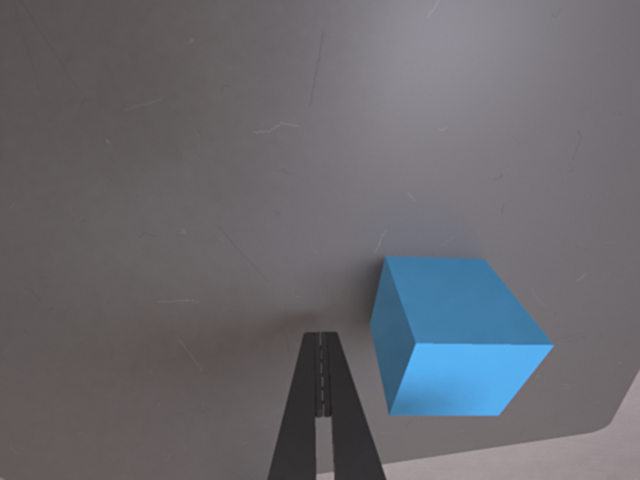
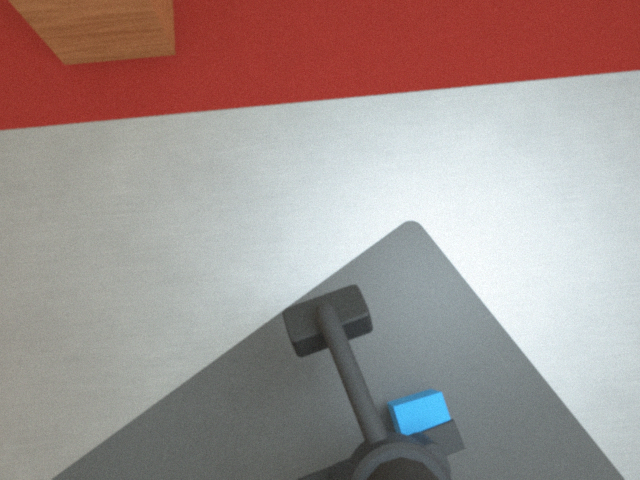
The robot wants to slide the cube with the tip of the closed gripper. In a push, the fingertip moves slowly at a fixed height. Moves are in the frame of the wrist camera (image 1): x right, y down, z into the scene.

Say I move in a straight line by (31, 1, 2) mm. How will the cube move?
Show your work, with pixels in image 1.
The push goes from (320, 334) to (395, 336).
In image 1, it goes mostly right.
The center of mass is at (439, 332). Projected to the push's height, it's at (434, 321).
The push's line passes below the center of mass.
Pushing right, below the center of mass, turns it counterclockwise.
Answer: It slides, and turns counterclockwise by about 15° (seen from above).

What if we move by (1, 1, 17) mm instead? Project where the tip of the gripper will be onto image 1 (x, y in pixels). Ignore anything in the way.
(321, 324)

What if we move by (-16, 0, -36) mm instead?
(266, 375)

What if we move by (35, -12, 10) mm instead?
(399, 298)
